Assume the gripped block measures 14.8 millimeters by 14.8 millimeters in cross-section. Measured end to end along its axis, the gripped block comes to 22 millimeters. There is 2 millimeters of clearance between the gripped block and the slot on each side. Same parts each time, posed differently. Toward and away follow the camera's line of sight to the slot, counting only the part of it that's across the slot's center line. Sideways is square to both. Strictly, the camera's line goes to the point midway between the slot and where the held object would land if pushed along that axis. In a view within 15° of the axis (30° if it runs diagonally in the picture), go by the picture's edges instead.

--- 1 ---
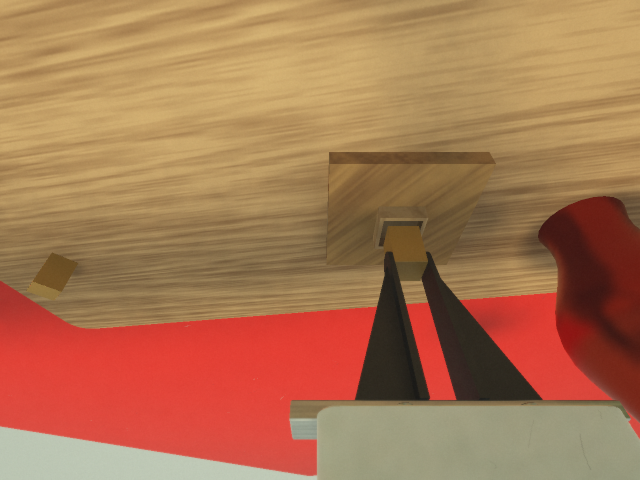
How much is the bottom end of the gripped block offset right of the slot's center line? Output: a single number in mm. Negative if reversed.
0
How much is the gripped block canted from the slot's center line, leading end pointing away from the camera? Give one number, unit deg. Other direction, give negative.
0
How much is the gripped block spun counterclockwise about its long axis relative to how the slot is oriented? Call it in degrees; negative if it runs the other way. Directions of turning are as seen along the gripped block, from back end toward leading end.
0
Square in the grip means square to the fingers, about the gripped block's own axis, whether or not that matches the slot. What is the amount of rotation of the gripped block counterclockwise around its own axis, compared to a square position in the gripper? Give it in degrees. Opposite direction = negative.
0
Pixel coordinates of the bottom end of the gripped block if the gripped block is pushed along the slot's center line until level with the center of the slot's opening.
(399, 234)
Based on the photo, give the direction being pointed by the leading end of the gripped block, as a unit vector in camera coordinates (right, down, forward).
[0.00, -0.77, 0.63]

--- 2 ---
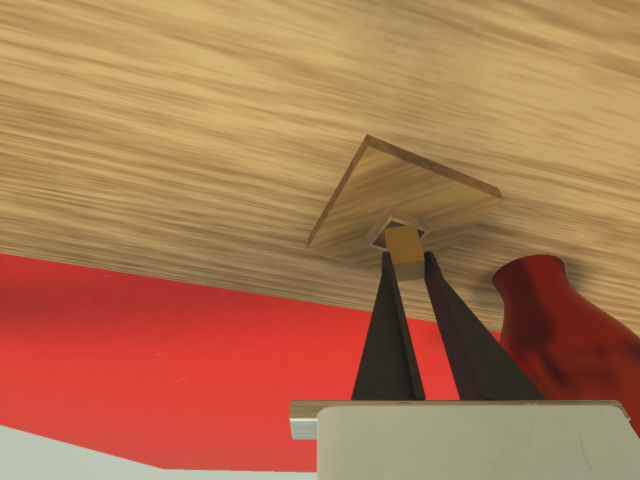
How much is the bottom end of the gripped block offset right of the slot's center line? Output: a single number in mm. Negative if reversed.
1
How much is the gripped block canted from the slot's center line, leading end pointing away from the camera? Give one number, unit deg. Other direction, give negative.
-1
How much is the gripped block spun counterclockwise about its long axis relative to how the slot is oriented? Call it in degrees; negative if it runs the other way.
35
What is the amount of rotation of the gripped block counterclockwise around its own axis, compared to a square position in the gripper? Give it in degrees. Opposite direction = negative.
13
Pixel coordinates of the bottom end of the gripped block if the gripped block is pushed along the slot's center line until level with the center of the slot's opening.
(400, 235)
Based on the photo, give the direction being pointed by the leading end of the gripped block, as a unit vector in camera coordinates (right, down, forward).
[0.00, -0.77, 0.63]

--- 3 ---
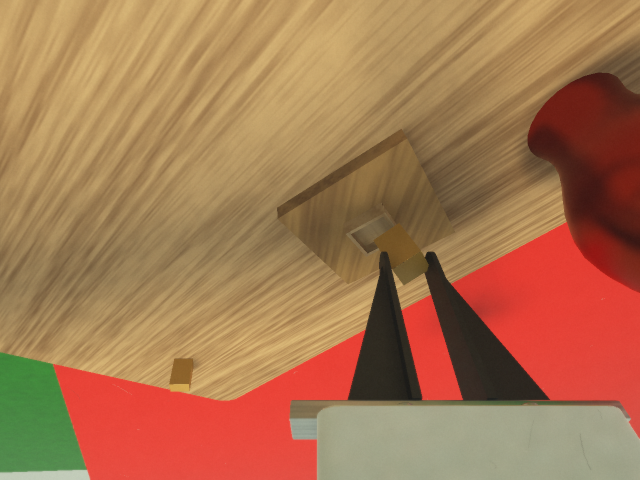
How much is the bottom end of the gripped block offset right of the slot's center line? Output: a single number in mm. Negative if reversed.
7
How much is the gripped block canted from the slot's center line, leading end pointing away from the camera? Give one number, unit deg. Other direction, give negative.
2
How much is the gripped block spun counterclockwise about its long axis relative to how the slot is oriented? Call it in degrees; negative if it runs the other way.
-3
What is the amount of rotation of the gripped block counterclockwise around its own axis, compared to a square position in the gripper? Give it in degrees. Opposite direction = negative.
32
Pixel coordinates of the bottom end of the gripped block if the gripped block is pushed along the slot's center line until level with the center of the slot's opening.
(387, 229)
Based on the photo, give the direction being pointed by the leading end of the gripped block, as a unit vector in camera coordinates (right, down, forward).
[-0.26, -0.63, 0.73]

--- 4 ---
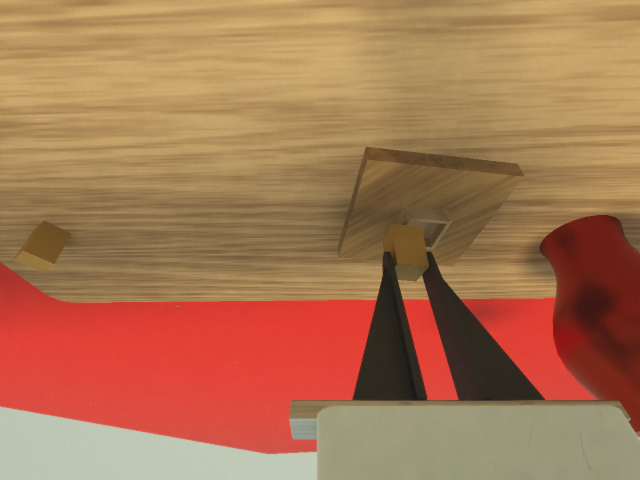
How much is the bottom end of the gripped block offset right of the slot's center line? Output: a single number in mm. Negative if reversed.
-9
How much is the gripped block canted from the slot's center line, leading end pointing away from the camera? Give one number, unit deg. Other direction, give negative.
-4
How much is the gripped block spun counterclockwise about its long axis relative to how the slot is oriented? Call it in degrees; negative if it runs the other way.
-1
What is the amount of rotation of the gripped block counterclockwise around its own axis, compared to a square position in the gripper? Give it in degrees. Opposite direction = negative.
-8
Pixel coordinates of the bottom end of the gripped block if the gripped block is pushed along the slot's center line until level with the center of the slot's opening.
(400, 229)
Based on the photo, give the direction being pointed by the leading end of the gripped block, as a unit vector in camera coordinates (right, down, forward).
[0.02, -0.85, 0.53]
